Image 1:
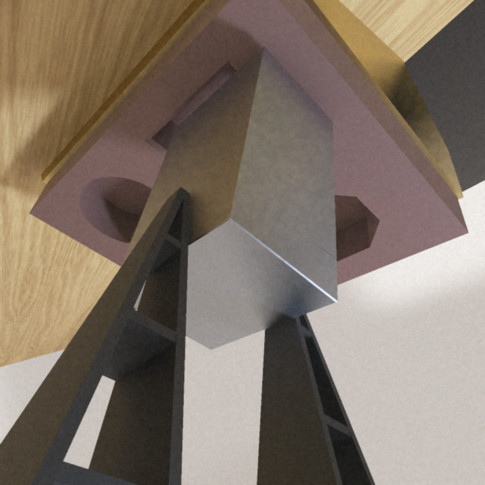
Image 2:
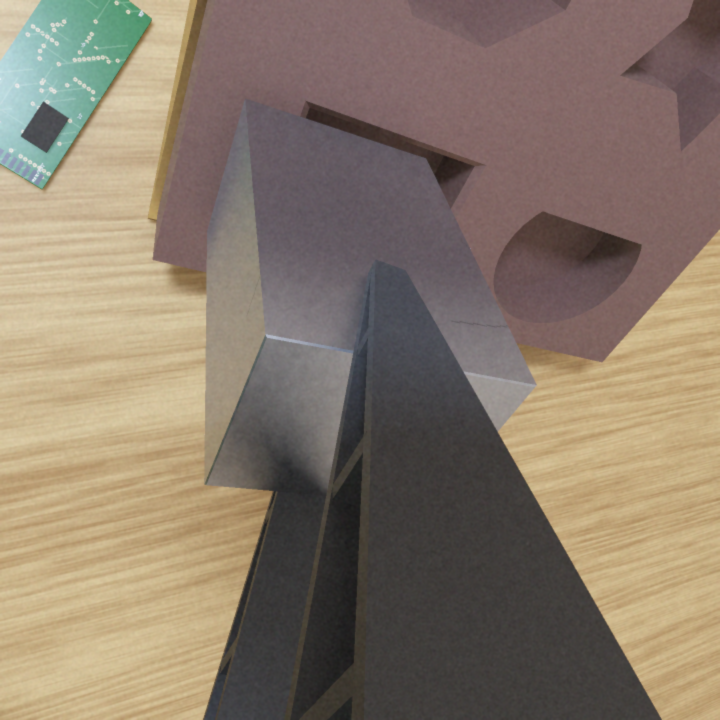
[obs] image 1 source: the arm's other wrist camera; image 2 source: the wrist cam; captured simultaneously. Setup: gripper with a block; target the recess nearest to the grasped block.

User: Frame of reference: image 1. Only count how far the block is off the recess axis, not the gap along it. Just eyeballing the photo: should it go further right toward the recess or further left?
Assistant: It should go further left.
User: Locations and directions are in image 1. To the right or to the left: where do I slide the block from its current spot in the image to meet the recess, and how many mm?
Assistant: To the left, 10.9 mm
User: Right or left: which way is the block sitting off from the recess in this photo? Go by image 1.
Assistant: right
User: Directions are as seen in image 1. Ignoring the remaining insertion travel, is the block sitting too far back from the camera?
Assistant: No.
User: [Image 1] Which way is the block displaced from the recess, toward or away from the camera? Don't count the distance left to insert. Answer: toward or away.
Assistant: toward
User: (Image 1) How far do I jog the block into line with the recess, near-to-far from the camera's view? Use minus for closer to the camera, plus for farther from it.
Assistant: +13.9 mm
